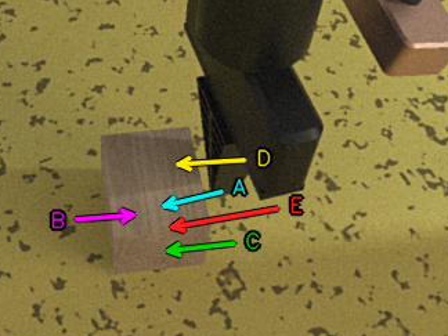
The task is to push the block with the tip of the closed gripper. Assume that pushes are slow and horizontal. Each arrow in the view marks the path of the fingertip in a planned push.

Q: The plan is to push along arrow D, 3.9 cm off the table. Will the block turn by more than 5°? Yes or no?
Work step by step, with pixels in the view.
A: The push goes from (244, 160) to (178, 164).
In the view, it goes mostly left.
The center of mass is at (152, 199). Projected to the push's height, it's at (153, 185).
The push's line passes above the center of mass.
Pushing left, above the center of mass, turns it counterclockwise.
Answer: Yes
